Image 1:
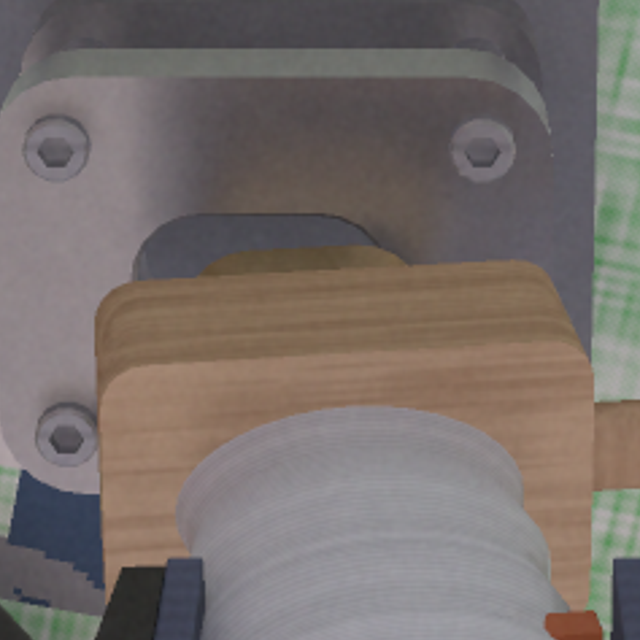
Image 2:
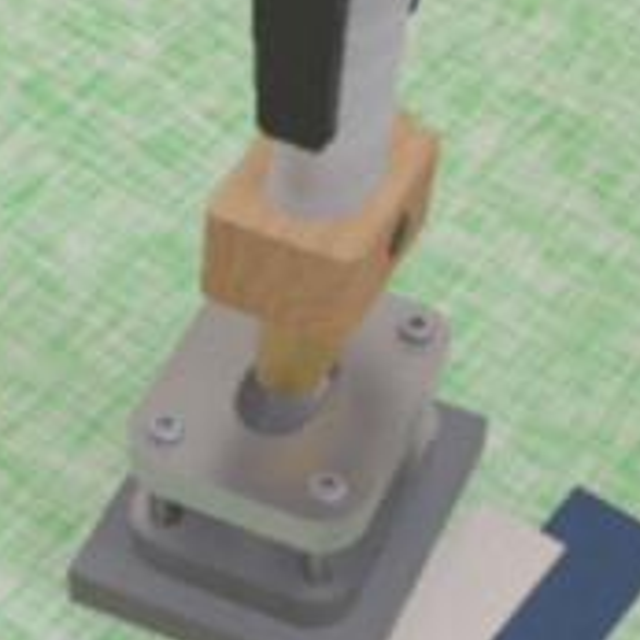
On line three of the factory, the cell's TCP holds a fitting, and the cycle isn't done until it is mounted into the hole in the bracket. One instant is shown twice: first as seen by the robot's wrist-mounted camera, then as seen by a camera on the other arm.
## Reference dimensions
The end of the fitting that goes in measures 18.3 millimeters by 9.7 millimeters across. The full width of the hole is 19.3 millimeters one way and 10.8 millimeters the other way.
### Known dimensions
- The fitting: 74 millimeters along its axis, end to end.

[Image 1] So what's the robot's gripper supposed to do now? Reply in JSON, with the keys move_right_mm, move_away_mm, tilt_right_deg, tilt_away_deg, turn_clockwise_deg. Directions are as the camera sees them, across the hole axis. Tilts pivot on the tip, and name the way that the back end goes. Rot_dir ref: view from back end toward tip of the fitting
{"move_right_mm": -3.3, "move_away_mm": -0.2, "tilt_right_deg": -8, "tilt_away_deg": 1, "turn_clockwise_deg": 0}
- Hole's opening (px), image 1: [261, 283]
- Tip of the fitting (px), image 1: [301, 303]
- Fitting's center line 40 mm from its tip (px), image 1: [366, 566]
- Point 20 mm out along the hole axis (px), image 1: [246, 398]
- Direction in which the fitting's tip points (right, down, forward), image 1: [-0.14, -0.28, 0.95]
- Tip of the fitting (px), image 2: [300, 356]
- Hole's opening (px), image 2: [286, 382]
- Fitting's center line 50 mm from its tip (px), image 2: [344, 51]
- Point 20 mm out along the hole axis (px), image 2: [293, 283]
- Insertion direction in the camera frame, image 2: [-0.06, 0.60, 0.80]
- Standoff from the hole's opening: 0.003 m
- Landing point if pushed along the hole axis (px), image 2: [299, 368]
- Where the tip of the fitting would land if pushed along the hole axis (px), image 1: [303, 290]

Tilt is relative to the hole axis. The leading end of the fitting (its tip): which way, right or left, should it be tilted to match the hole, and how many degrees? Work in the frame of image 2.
Right, 3.0°

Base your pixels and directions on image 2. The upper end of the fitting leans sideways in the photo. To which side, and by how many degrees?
Right, 3.0°
